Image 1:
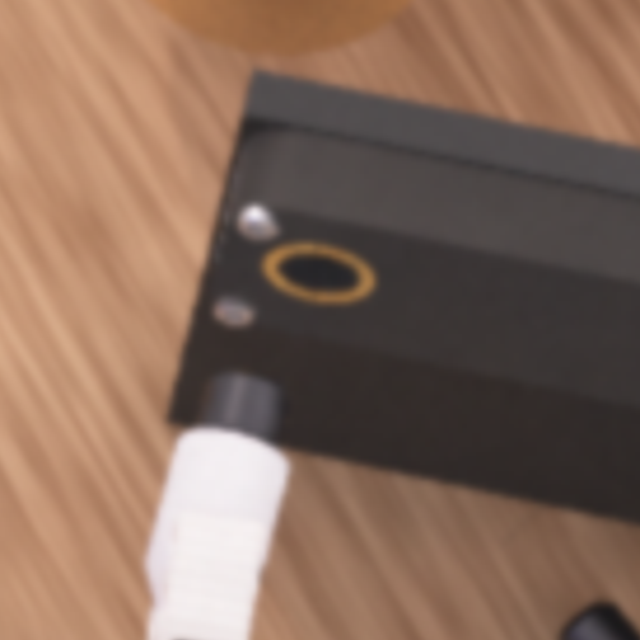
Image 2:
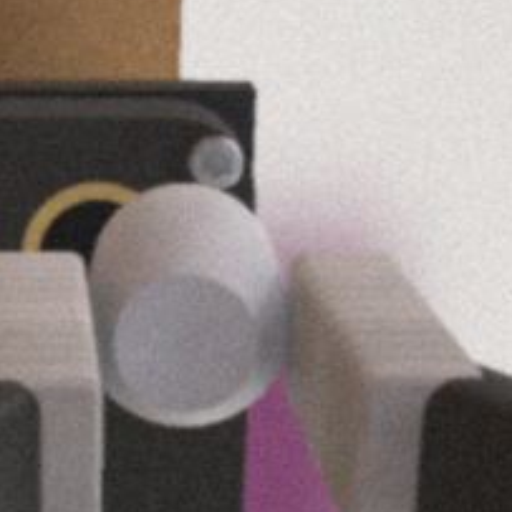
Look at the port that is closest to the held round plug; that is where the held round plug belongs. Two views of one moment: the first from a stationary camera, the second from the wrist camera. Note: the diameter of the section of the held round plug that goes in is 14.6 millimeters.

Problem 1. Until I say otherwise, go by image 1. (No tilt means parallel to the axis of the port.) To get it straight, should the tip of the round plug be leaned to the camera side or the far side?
Lean it 2.9° to the far side.
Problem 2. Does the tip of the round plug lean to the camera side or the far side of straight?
It leans to the camera side, by 2.9°.
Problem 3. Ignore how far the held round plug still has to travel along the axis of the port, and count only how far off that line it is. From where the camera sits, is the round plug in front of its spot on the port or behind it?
in front
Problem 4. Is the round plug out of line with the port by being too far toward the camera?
Yes
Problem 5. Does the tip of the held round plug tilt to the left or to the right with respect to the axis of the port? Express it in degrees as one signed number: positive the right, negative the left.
3.0
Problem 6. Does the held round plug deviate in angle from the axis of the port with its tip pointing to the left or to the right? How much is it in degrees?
3.0 degrees right
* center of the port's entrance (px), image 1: (318, 273)
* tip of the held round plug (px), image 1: (252, 382)
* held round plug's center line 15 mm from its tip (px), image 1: (231, 461)
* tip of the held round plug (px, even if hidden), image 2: (182, 249)
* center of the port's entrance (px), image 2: (97, 256)
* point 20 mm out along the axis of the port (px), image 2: (99, 297)
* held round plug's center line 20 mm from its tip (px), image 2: (183, 287)
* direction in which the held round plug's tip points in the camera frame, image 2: [0.09, -0.26, 0.96]
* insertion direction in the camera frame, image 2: [0.04, -0.31, 0.95]
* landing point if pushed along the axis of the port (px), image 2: (169, 196)
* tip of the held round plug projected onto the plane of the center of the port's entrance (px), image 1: (281, 240)
